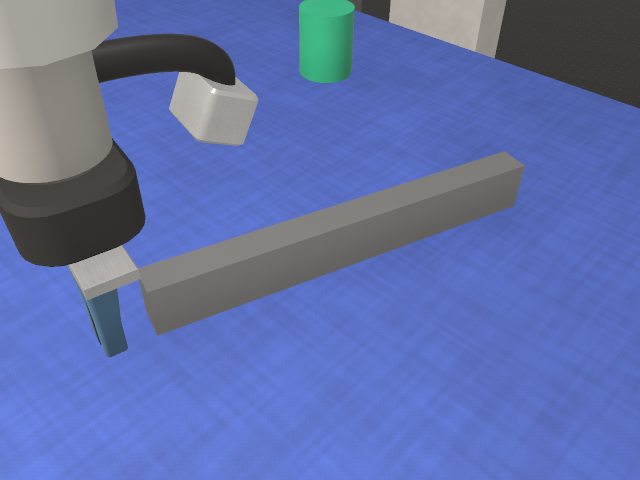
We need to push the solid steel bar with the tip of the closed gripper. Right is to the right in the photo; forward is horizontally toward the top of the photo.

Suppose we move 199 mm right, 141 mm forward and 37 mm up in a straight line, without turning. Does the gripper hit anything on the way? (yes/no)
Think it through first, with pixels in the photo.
Path of the gripper's tip: (110, 339) to (476, 128)
Height above the table: 6 mm to 43 mm
After 16 mm, a finger hits the solid steel bar at (147, 292).
Answer: yes
